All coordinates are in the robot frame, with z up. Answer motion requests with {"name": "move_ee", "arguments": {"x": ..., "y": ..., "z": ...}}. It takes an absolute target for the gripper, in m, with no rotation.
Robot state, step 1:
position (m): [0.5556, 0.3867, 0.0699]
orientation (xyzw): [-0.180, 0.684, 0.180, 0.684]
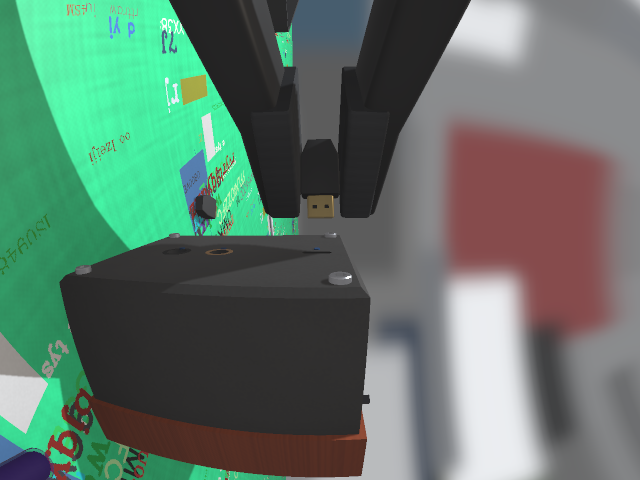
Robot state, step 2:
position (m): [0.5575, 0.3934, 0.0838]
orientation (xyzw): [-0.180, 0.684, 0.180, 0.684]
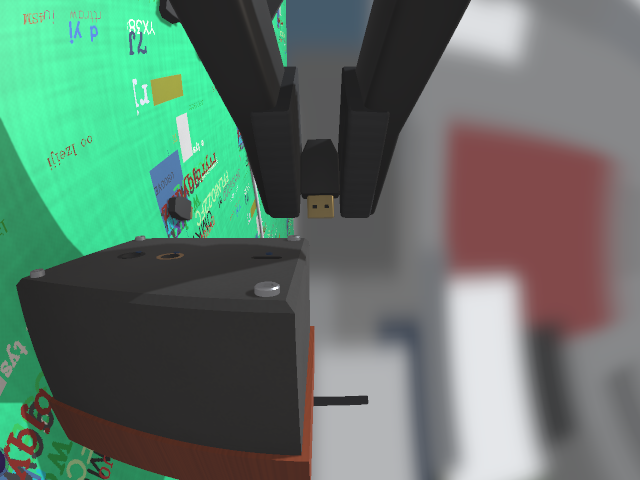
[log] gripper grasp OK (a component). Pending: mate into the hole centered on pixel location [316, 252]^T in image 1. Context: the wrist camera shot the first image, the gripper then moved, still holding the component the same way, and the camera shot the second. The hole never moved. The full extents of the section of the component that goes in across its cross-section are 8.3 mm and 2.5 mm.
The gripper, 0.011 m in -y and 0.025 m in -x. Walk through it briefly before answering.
Now at [0.5575, 0.3934, 0.0838]
Move by [-0.0250, -0.0110, 0.0000]
x: 0.5575 - 0.0250 = 0.5325
y: 0.3934 - 0.0110 = 0.3824
z: 0.0838 + 0.0000 = 0.0838
=> {"name": "move_ee", "arguments": {"x": 0.5325, "y": 0.3824, "z": 0.0838}}
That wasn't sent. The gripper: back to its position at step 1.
{"name": "move_ee", "arguments": {"x": 0.5556, "y": 0.3867, "z": 0.0699}}
